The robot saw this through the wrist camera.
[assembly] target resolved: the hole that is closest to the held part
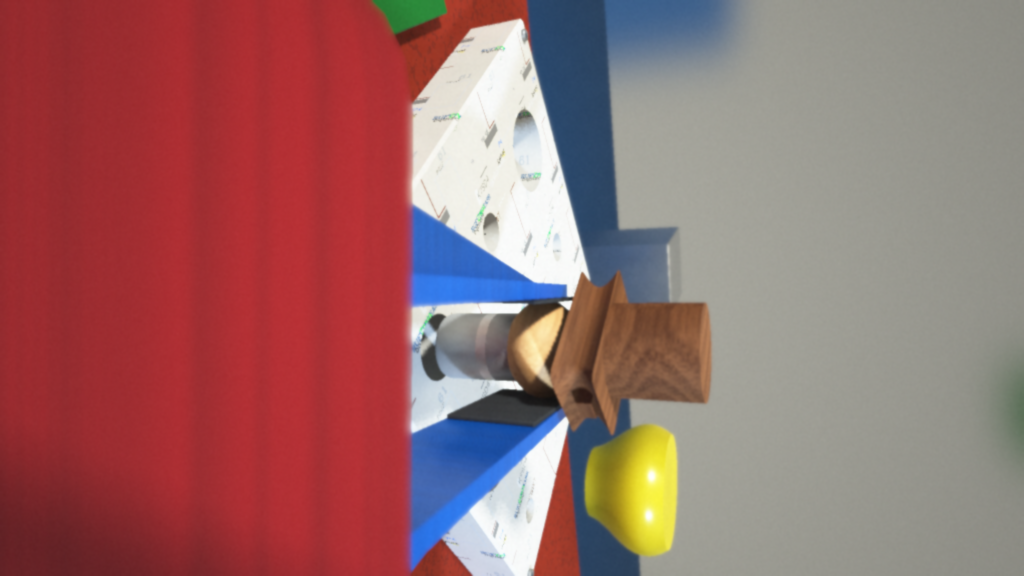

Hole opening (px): [438, 347]
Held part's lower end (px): [451, 345]
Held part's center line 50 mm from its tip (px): [600, 349]
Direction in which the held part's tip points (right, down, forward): [-0.91, 0.02, 0.42]
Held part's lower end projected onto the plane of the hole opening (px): [442, 345]
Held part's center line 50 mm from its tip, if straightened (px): [602, 351]

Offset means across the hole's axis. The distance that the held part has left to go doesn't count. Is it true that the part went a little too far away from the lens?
Yes

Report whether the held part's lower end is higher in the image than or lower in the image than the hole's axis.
Higher

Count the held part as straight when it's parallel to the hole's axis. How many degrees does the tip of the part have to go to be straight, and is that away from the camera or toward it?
2°, toward the camera

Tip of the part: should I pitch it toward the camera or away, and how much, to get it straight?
Toward, 2°
